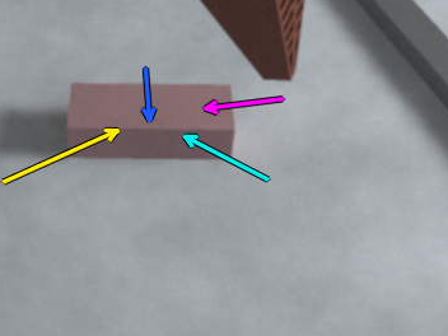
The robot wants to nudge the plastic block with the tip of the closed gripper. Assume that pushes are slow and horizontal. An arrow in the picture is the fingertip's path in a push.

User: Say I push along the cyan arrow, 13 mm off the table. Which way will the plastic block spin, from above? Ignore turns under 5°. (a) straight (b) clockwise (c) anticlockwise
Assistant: c
